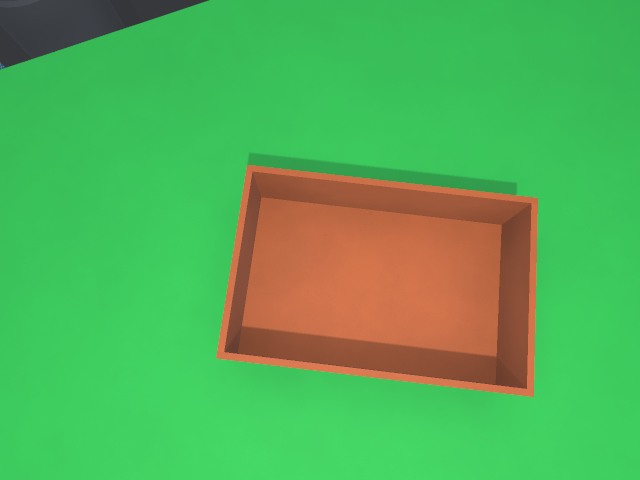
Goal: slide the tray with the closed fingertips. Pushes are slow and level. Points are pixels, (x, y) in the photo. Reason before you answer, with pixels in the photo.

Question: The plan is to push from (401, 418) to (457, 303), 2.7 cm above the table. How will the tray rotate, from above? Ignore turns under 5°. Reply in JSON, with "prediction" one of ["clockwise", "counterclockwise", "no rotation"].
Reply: Center of mass: (376, 283)
Looking along the push, its line passes 5.1 cm right of the center of mass.
Pushing on the right turns it counterclockwise.
Answer: {"prediction": "counterclockwise"}
